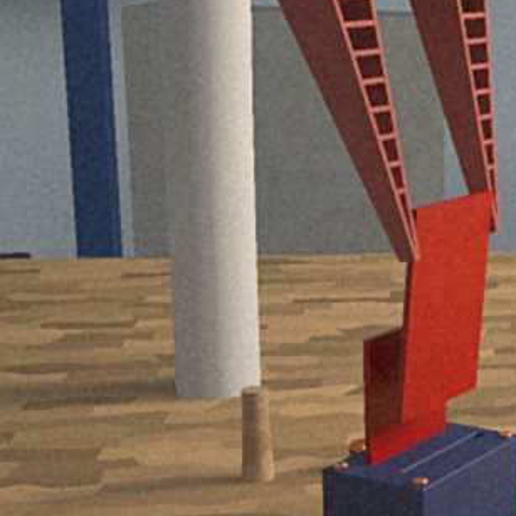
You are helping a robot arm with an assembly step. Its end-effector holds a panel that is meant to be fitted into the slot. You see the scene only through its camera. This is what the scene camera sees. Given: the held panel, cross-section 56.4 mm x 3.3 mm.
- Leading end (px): [437, 403]
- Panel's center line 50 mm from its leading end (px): [445, 298]
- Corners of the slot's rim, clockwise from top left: [402, 471], [476, 432], [484, 433], [410, 473]
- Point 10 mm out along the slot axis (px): [445, 431]
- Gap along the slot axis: 24.9 mm
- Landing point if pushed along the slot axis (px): [437, 456]
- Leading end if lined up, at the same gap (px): [444, 400]
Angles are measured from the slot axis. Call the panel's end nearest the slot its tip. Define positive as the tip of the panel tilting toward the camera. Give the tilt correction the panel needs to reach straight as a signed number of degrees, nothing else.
4
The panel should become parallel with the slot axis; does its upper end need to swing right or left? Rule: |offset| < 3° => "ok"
Left
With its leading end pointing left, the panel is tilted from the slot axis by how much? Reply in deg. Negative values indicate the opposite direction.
+5
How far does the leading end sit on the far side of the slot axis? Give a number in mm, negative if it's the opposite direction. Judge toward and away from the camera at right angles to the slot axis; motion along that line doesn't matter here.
-5.1
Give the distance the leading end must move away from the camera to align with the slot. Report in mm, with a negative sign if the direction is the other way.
+5.1
